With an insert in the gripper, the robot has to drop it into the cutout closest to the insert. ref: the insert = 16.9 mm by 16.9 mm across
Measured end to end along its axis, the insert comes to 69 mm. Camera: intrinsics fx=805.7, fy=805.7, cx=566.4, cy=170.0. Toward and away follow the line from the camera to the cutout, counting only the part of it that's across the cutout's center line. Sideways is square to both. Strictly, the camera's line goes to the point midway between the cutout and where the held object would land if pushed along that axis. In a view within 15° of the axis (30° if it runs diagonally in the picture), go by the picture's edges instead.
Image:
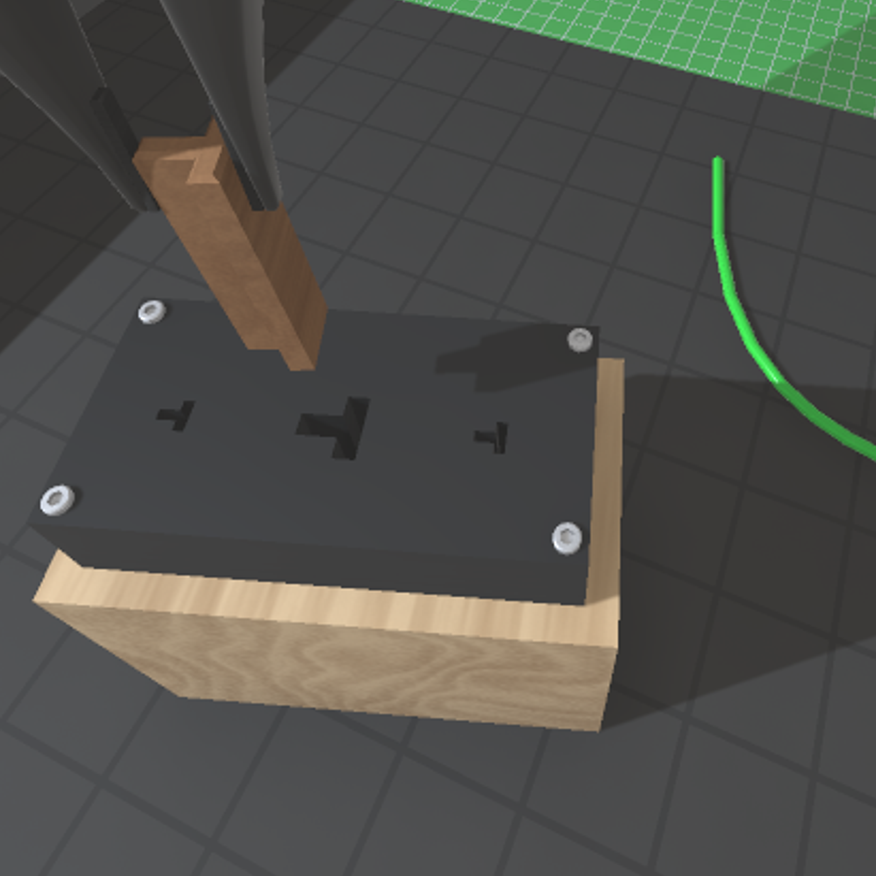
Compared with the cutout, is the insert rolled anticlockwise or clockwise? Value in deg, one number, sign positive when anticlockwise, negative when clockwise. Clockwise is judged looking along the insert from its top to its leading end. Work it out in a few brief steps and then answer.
Across its leading end, its midline runs from (257, 341) to (318, 340)
Matched to the cutout, that would run from (257, 339) to (317, 342)
So it's rolled about 5° anticlockwise
Final answer: 5
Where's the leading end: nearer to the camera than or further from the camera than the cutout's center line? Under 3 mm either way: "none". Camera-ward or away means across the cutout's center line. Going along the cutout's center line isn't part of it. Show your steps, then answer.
Leading end at (287, 340), cutout at (330, 426)
Gap along the axis ≈ 32.8 mm
Pushed straight in, it lands at (316, 406)
Its miss has a component of 24.2 px further from the camera
Scale that way ≈ 3.25 px/mm
Offset = 24.2 / 3.25 = 7.4 mm
Final answer: further
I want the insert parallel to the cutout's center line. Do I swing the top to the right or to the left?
right
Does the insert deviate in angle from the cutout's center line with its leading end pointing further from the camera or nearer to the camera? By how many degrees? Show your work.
Leading end at (287, 340)
50 mm back along its center line: (218, 211)
If it were straight, that would be at (226, 203)
The difference has a component of 3.9 px nearer to the camera
At about 3.61 px/mm, that's 3.9 / 3.61 = 1.1 mm
Its top leans asin(1.1 / 50) = 1° that way, so its leading end points further from the camera
Final answer: further, 1 degree
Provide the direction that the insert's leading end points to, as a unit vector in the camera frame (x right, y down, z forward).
[0.01, 0.66, 0.75]
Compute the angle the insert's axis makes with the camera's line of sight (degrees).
35 degrees
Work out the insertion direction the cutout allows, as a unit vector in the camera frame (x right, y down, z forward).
[-0.01, 0.69, 0.72]
